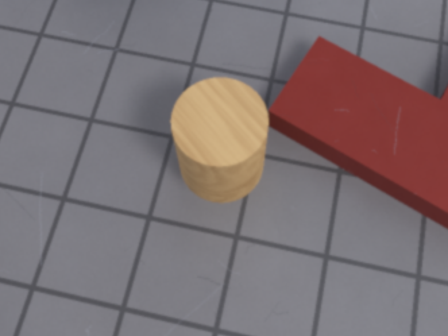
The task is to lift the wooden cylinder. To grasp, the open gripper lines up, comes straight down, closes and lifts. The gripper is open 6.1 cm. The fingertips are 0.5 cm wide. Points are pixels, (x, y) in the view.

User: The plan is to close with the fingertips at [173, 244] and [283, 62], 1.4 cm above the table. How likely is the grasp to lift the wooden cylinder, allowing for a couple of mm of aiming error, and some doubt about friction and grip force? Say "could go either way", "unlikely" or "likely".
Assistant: likely
